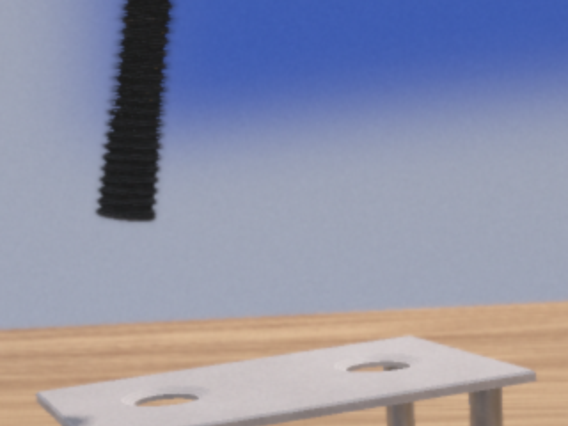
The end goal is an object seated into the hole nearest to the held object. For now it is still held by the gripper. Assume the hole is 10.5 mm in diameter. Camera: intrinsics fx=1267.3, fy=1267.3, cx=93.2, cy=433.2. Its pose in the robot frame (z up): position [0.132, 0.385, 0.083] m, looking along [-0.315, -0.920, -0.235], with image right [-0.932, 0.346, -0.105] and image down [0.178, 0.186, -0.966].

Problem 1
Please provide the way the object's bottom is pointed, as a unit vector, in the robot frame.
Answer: [0.17, -0.14, -0.98]
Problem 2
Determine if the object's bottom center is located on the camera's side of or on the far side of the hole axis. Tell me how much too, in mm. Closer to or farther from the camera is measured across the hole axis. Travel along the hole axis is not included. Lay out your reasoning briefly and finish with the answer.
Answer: Bottom at (125, 217), hole at (165, 395)
Gap along the axis ≈ 28.6 mm
Pushed straight in, it lands at (142, 394)
Its miss has a component of 3.0 px away from the camera
Scale that way ≈ 1.3 px/mm
Offset = 3.0 / 1.3 = 2.3 mm
=> Far side, 2.3 mm
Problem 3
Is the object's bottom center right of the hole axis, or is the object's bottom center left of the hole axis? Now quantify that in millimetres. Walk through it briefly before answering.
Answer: Bottom at (125, 217), hole at (165, 395)
Gap along the axis ≈ 28.6 mm
Pushed straight in, it lands at (142, 394)
Its miss has a component of 22.6 px left
Scale that way ≈ 6.21 px/mm
Offset = 22.6 / 6.21 = 3.6 mm
=> Left, 3.6 mm
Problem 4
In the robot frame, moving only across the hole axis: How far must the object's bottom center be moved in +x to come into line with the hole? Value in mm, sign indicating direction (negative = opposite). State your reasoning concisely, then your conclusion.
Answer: Move right ≈ 3.6 mm, along [-0.93, 0.37, 0.00]
Move away from the camera ≈ -2.3 mm, along [-0.37, -0.93, 0.00]
x: 3.6 × -0.93 + -2.3 × -0.37 = -2.5 mm
=> -2.5
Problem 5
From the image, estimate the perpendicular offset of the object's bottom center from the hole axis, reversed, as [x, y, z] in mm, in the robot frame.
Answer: [-2.5, 3.5, 0.0]
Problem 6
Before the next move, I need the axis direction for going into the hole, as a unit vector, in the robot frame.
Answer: [0.00, 0.00, -1.00]
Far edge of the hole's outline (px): (164, 389)
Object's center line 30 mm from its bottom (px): (146, 16)
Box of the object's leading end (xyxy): [95, 211, 155, 222]
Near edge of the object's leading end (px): (124, 221)
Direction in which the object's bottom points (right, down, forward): [-0.10, 0.95, 0.30]
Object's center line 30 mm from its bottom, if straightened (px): (105, 17)
